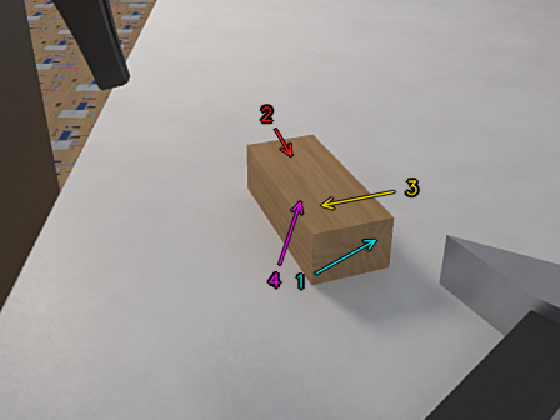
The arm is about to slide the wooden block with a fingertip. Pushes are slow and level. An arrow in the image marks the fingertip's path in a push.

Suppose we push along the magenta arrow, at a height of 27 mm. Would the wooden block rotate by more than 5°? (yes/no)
yes
